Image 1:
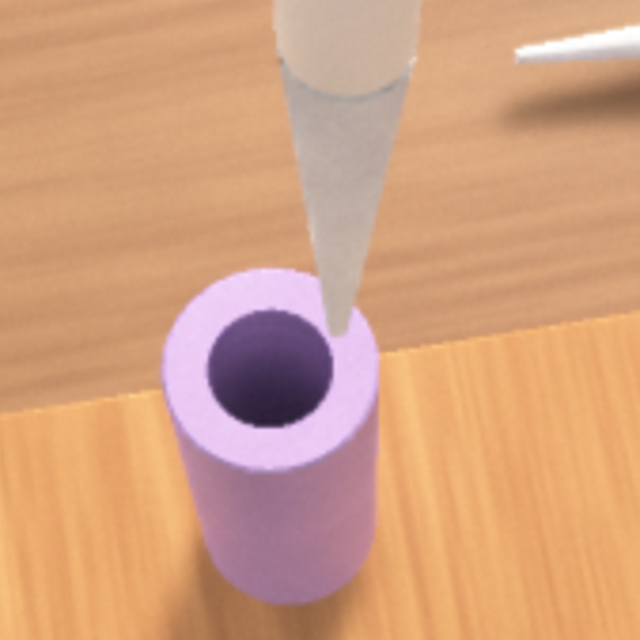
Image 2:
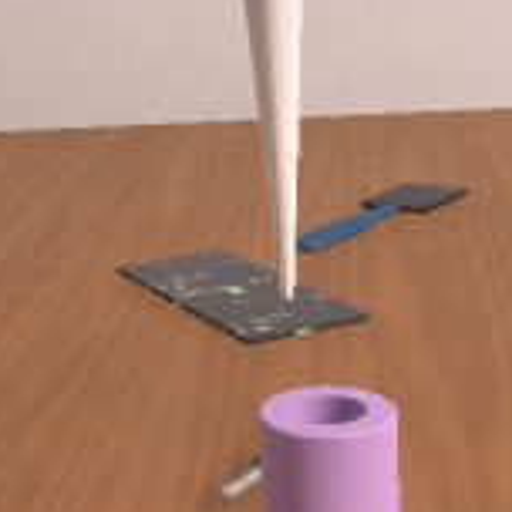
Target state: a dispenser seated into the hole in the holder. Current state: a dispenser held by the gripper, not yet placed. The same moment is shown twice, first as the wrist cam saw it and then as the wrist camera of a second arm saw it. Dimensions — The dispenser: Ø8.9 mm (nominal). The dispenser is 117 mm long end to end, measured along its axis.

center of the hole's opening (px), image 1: [270, 368]
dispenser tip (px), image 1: [337, 328]
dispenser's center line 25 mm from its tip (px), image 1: [341, 210]
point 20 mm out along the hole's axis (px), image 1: [260, 290]
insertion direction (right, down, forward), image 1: [-0.02, 0.32, 0.95]
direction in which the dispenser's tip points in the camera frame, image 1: [-0.05, 0.32, 0.95]
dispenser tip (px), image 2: [287, 296]
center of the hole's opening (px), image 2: [326, 409]
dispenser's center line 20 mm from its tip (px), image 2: [280, 163]
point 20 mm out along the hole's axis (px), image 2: [322, 285]
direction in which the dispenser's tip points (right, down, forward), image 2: [0.10, 0.95, 0.28]
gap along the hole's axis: 20.1 mm
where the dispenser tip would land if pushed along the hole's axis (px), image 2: [292, 423]
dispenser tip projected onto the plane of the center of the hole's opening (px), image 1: [340, 403]

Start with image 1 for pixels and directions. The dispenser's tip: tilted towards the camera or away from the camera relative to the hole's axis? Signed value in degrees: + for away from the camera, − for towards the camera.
0

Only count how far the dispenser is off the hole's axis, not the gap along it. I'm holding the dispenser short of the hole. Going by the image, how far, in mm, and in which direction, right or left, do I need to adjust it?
6.4 mm, left

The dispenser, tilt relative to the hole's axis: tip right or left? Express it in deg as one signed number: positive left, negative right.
1

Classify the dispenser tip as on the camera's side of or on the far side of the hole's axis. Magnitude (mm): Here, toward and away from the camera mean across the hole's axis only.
4.1 mm to the camera's side

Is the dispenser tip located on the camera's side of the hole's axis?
yes

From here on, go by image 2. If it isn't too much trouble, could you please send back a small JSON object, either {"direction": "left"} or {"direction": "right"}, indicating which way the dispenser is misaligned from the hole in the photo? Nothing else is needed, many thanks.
{"direction": "left"}
